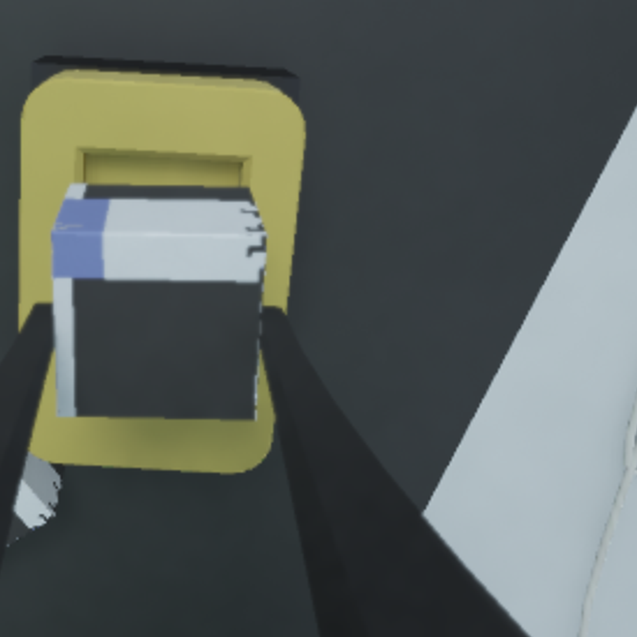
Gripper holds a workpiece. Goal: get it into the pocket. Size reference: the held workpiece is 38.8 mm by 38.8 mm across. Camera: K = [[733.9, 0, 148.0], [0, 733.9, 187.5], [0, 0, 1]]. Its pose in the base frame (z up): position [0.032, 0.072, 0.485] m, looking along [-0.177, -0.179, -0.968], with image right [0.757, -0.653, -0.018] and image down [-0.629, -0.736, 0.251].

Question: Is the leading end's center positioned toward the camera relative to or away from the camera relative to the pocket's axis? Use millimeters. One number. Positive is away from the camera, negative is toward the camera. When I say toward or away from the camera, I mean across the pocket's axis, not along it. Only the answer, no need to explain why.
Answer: -0.6
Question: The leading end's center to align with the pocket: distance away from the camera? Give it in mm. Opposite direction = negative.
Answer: 0.6
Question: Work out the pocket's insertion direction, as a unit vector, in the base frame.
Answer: [0.00, 0.00, -1.00]
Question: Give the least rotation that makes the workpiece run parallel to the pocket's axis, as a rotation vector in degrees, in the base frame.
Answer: [-2, 2, 0]
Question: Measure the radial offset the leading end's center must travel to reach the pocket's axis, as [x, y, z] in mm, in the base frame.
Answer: [-0.4, -0.4, 0.0]
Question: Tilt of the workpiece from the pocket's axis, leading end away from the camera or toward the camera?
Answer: toward
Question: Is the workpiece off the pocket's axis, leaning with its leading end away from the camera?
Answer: no
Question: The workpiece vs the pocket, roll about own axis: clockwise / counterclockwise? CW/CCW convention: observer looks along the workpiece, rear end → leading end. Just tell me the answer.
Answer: counterclockwise
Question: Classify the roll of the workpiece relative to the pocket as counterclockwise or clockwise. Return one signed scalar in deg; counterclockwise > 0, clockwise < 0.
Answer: 2
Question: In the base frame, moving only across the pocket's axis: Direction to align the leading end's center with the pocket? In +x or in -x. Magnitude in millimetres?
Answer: 0.4 mm -x
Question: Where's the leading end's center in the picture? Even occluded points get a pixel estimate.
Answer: (158,266)
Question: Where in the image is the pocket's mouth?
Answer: (158,236)
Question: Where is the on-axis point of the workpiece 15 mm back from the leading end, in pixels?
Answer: (157,296)
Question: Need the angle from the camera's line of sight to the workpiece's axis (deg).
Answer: 24
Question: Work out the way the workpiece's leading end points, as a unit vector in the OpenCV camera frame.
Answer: [0.02, -0.30, 0.95]
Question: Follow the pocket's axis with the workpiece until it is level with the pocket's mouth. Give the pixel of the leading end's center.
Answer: (158,233)
